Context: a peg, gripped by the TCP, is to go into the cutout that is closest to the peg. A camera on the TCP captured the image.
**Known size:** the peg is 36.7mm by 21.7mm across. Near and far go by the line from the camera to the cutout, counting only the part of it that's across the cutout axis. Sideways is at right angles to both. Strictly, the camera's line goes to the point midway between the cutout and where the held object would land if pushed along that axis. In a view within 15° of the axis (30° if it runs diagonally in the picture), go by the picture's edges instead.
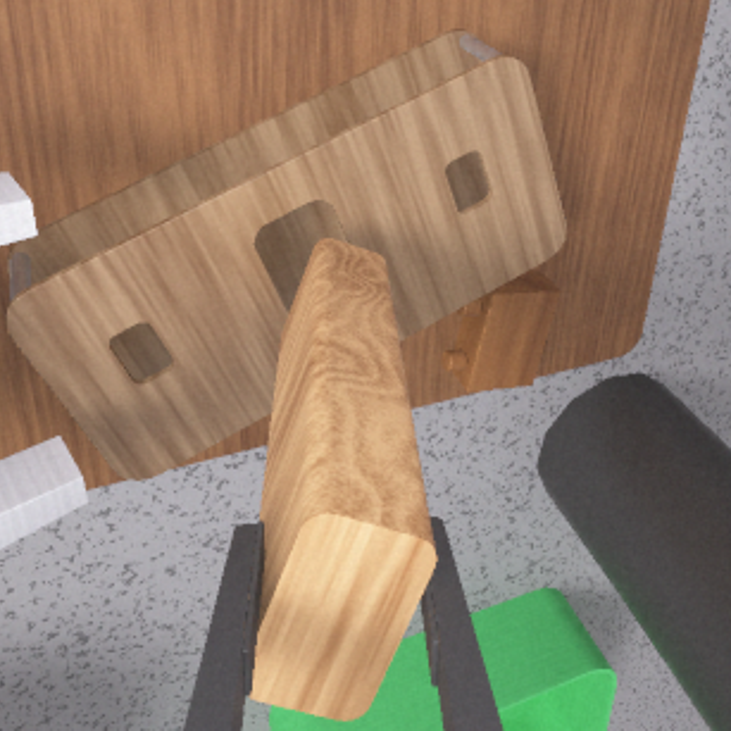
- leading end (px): [333, 301]
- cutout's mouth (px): [312, 264]
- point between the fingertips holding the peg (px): [339, 536]
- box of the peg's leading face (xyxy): [277, 233, 390, 366]
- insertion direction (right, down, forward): [-0.37, -0.40, 0.84]
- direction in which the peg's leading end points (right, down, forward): [-0.06, -0.26, 0.96]
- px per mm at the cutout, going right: 3.3
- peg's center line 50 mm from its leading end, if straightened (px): [400, 415]
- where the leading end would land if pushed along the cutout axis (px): [316, 273]

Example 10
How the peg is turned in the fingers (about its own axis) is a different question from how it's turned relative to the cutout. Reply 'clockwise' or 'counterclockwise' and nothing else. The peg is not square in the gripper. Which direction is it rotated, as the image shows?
clockwise

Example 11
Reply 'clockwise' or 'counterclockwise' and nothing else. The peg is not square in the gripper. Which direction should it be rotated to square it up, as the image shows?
counterclockwise

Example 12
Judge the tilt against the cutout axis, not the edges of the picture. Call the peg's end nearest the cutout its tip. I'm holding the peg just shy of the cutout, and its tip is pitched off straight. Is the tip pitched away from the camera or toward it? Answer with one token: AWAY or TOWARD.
AWAY

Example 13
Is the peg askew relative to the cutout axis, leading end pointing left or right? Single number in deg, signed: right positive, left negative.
12

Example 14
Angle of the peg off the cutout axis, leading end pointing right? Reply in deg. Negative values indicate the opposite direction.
12

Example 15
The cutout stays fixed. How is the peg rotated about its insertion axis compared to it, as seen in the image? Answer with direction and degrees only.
clockwise 42 degrees

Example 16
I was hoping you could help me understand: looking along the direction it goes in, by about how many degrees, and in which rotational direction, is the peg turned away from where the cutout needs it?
42° clockwise

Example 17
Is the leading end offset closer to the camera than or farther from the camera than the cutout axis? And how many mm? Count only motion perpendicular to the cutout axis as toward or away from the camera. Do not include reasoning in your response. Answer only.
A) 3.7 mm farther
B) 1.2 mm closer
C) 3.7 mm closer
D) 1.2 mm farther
A

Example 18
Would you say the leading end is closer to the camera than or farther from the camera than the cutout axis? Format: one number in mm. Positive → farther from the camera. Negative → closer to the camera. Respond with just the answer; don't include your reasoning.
3.7
